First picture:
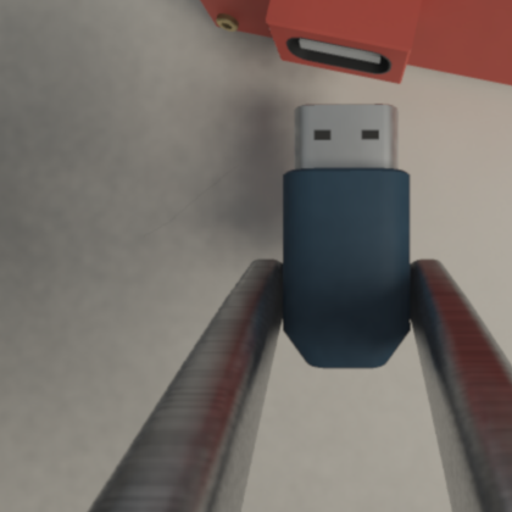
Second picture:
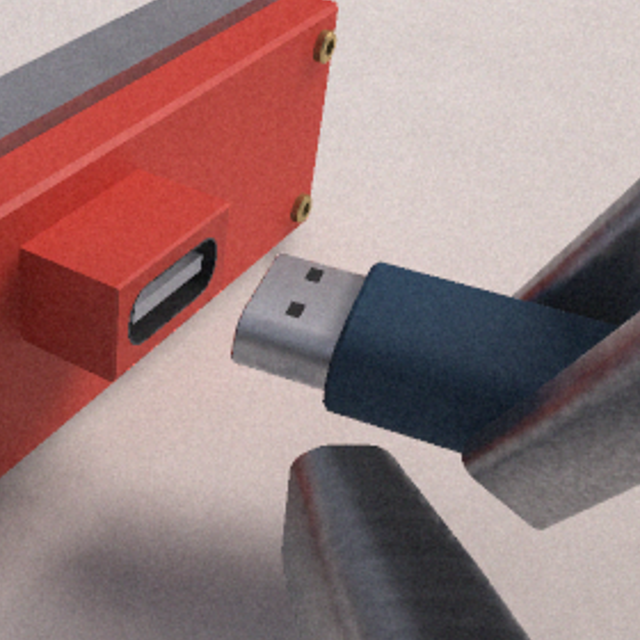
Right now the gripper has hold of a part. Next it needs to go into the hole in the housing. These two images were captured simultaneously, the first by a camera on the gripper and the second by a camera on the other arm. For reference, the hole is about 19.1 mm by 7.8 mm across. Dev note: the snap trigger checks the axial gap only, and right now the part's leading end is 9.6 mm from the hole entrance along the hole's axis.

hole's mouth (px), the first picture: (338, 56)
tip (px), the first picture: (346, 110)
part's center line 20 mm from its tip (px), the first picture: (346, 219)
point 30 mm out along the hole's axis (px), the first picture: (303, 214)
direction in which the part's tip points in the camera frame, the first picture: [0.00, -1.00, 0.02]
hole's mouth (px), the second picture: (174, 290)
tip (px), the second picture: (256, 305)
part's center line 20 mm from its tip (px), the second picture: (421, 353)
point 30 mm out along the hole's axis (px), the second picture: (401, 383)
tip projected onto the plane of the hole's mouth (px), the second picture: (189, 278)
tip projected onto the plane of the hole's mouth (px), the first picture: (357, 60)
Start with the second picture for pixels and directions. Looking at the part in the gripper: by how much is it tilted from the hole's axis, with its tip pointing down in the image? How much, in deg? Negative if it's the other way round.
+5.6
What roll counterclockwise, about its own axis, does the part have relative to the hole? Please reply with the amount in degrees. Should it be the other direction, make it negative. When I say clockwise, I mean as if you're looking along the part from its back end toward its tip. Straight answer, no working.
-1.2
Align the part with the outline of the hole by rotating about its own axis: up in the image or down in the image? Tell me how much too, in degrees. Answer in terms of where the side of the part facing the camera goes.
1.2° down
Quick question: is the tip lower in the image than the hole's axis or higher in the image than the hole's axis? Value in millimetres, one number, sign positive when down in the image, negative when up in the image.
-2
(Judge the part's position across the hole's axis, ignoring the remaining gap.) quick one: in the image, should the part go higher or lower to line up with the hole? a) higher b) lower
b
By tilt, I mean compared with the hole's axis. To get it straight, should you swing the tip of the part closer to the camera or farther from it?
farther
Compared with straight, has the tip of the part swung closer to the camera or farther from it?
closer
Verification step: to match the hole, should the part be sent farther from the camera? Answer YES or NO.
NO
